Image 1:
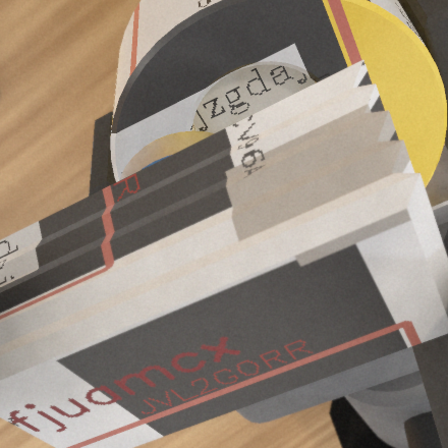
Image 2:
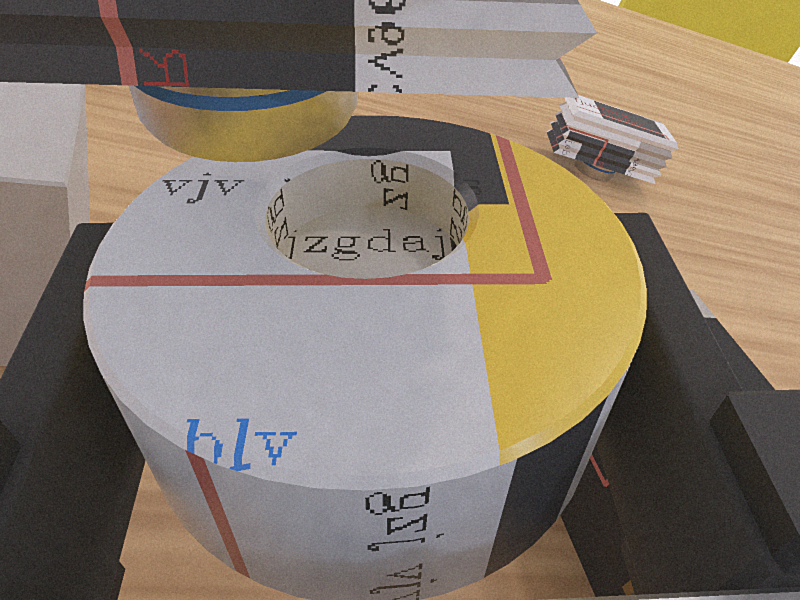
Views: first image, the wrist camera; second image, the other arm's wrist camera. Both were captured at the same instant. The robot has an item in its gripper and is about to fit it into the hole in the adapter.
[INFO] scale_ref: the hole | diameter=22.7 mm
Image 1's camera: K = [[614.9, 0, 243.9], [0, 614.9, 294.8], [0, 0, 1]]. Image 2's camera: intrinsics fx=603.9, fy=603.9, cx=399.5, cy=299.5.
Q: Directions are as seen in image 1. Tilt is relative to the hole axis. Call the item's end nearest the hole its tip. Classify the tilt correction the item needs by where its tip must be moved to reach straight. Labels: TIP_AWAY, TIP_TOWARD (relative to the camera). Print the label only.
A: TIP_AWAY

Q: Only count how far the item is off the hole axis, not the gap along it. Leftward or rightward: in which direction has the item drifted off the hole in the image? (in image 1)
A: Leftward

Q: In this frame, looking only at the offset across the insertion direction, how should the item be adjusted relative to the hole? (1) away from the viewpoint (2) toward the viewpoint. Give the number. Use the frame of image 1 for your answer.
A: 2

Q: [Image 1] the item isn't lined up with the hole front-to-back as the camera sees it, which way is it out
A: back, away from the camera

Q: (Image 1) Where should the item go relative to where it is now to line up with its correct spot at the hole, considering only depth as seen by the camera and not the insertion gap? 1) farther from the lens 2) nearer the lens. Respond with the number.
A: 2

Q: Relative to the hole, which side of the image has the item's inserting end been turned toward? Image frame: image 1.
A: Left

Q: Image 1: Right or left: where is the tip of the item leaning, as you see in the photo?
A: left
